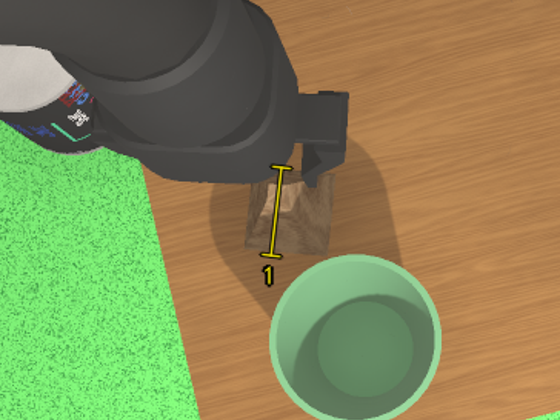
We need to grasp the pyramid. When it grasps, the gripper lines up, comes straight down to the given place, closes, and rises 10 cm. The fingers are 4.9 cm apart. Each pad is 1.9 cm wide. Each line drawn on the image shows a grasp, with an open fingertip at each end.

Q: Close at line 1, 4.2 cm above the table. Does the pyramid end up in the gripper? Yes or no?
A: Yes
